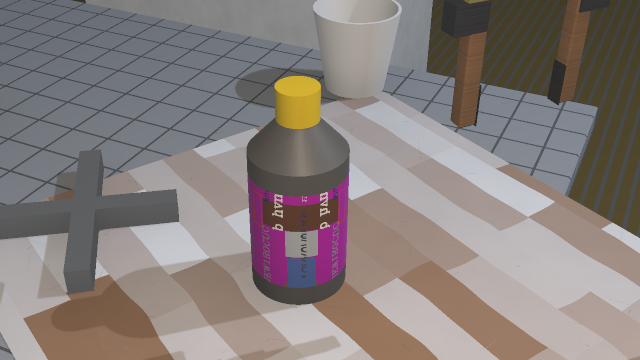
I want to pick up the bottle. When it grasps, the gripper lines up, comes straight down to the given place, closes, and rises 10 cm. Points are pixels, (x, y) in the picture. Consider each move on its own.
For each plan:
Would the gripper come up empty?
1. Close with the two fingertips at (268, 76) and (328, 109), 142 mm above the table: No.
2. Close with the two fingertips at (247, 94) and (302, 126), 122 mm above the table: Yes.
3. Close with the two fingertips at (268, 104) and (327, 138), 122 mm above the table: No.
